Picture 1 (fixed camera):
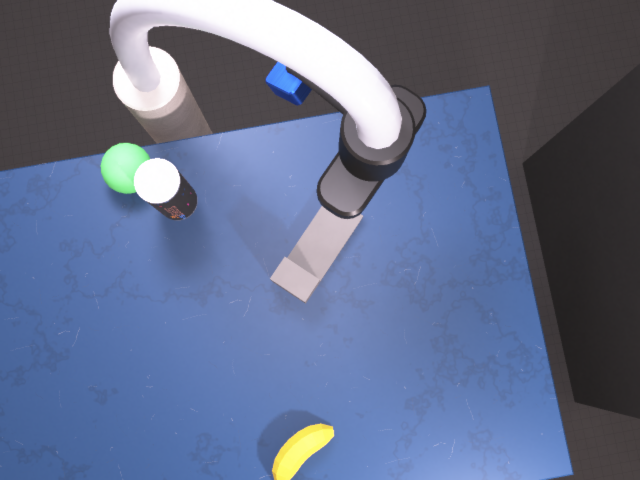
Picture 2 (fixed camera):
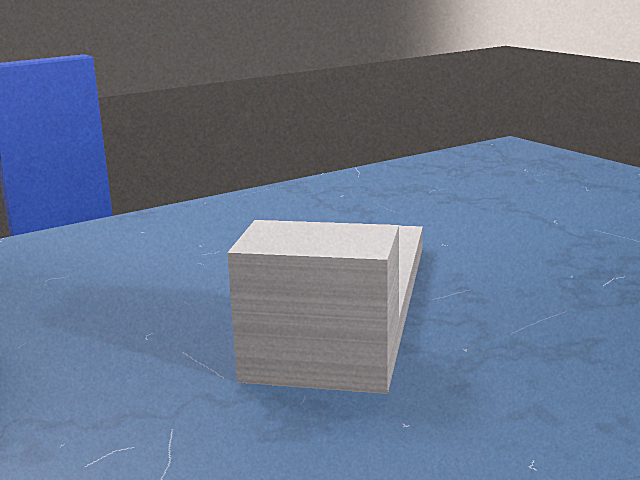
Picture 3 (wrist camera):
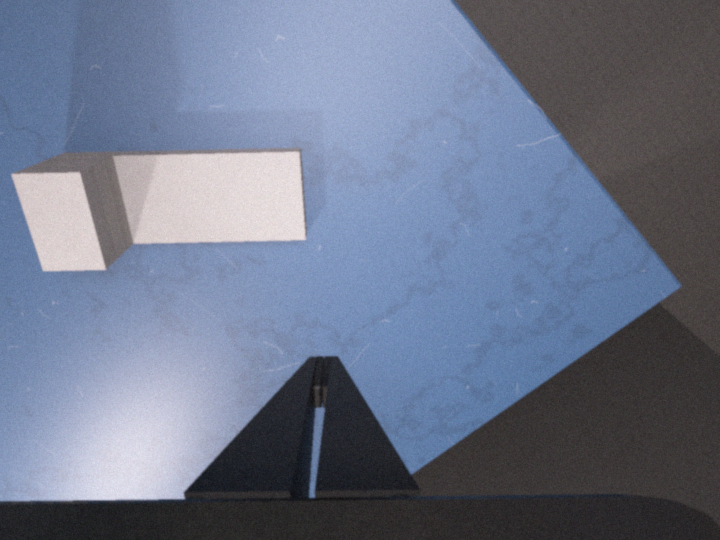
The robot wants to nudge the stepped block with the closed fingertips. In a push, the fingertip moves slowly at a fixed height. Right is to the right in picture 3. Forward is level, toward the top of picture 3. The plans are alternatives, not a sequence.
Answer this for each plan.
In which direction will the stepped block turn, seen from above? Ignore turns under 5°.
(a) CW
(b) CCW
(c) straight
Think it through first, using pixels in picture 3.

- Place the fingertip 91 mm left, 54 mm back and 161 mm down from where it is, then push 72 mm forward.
Center of mass: [142, 203]
Path: [201, 284] to [184, 175]
Looking along the push, its line passes 22 mm right of the center of mass.
Pushing on the right turns it counterclockwise.
Answer: b

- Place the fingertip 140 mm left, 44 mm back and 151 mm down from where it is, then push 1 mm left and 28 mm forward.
Center of mass: [142, 203]
Path: [114, 276] to [103, 234]
Looking along the push, its line passes 28 mm left of the center of mass.
Pushing on the left turns it clockwise.
Answer: a

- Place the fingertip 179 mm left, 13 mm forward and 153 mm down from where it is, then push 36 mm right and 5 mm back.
Center of mass: [142, 203]
Path: [26, 187] to [90, 194]
The line of the push goes through the center of mass.
That leaves almost no lever to turn it.
Answer: c
